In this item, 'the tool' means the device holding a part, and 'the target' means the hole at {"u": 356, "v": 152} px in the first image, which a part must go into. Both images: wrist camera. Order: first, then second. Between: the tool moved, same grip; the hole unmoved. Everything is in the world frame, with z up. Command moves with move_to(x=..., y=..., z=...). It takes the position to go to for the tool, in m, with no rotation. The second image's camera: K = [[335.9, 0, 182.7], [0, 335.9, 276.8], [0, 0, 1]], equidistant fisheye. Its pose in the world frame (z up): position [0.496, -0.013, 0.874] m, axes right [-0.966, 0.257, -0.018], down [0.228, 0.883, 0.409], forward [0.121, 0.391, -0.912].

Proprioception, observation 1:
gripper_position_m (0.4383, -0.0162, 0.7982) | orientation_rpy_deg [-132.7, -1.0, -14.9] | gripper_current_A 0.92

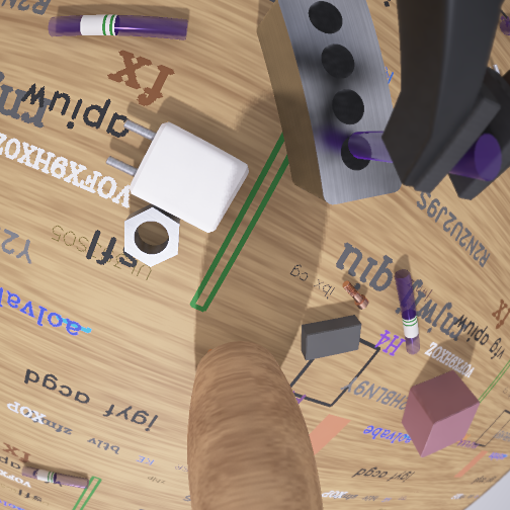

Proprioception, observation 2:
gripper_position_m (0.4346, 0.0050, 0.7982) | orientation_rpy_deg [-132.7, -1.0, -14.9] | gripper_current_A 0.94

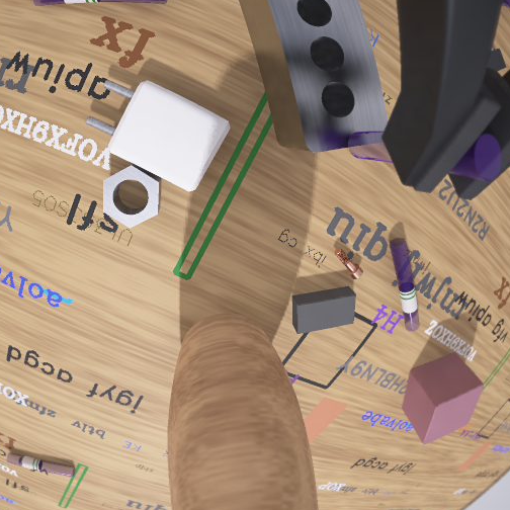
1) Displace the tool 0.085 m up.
move_to(x=0.4346, y=0.0050, z=0.8832)
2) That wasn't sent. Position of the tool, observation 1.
(0.4383, -0.0162, 0.7982)
